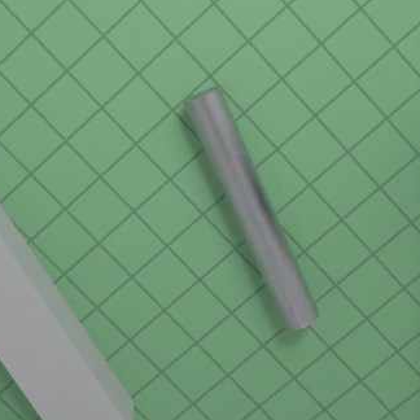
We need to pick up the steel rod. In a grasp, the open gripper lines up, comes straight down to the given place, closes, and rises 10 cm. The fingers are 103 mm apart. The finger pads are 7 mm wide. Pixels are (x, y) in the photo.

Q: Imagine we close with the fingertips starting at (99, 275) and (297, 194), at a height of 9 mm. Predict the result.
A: It's held firmly, and lifts cleanly.
